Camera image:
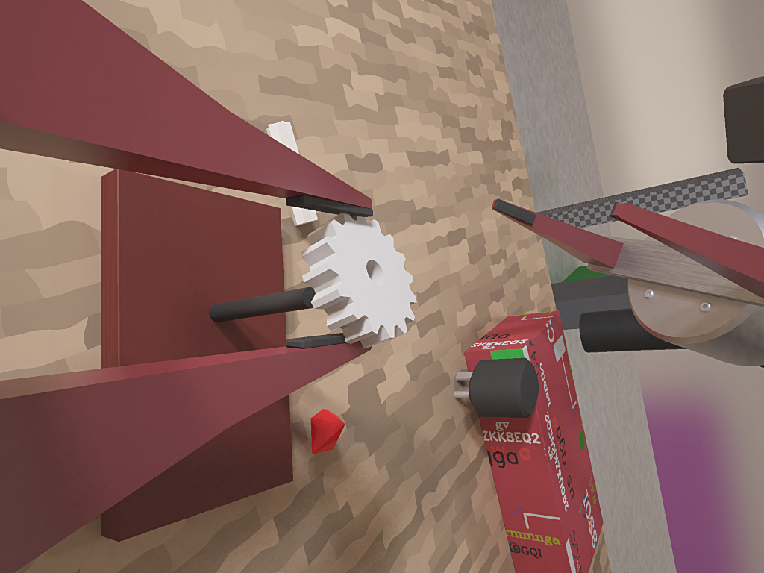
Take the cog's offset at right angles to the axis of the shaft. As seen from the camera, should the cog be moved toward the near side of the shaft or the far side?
far
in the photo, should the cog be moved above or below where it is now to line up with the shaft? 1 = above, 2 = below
2
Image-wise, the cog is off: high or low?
High
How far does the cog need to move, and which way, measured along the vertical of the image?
2 mm toward the bottom
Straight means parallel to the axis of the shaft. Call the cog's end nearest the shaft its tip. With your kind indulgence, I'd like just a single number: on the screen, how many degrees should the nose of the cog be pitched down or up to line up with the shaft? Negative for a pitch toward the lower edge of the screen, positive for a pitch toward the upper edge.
+13°
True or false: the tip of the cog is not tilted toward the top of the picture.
True
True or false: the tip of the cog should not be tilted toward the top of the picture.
False
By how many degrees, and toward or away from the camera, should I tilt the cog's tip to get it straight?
2 degrees, away from the camera.
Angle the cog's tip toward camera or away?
away
